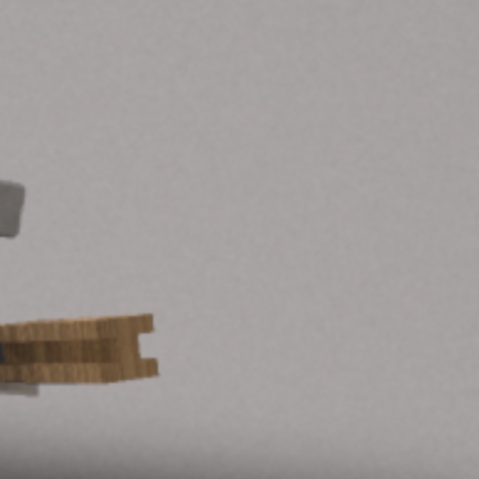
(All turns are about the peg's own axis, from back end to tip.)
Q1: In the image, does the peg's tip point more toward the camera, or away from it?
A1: Toward
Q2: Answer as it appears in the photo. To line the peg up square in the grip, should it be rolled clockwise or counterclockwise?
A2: Clockwise
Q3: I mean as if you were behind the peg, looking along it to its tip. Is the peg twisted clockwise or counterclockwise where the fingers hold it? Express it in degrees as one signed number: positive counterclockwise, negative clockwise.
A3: -12
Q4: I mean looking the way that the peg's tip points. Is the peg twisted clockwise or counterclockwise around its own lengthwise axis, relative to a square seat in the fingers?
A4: Clockwise
